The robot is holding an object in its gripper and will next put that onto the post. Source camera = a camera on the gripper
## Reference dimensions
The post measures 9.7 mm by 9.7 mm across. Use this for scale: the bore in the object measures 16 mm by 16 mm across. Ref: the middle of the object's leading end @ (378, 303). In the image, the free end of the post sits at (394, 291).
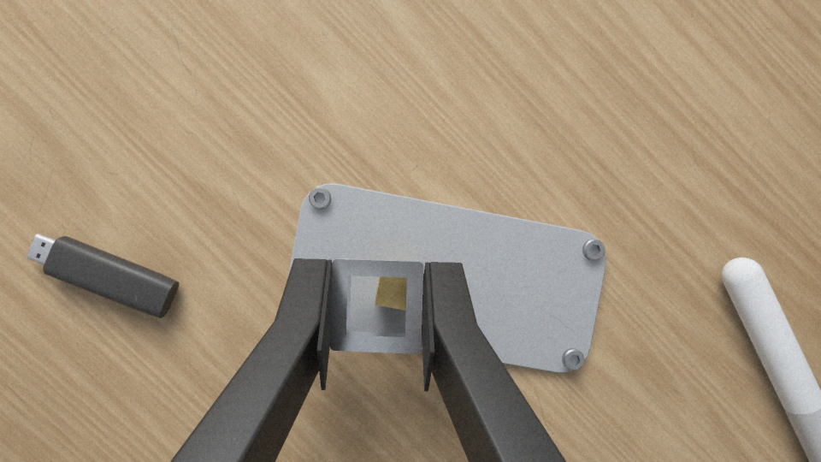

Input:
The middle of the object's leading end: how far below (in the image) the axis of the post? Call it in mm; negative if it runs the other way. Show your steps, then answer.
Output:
Leading end at (378, 303), post at (394, 291)
Gap along the axis ≈ 3.1 mm
Pushed straight on, it lands at (378, 302)
Its miss has a component of 10.8 px down in the image
Scale that way ≈ 3.49 px/mm
Offset = 10.8 / 3.49 = 3.1 mm
=> +3.1

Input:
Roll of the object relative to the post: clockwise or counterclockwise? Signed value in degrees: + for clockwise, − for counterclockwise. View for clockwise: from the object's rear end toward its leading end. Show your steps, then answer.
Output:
Across its leading end, its midline runs from (334, 302) to (422, 305)
Matched to the post, that would run from (335, 295) to (422, 312)
So it's rolled about 9° counterclockwise
=> -9

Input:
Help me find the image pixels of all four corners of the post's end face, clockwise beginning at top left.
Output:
(381, 271), (414, 277), (408, 310), (374, 304)

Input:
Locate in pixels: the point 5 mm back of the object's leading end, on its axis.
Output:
(376, 306)

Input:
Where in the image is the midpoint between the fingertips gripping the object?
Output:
(378, 282)

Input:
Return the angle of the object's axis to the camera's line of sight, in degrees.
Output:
10°

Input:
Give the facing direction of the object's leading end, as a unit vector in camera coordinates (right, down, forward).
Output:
[0.05, 0.01, 1.00]

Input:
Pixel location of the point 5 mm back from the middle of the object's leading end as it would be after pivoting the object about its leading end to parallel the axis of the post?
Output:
(378, 306)
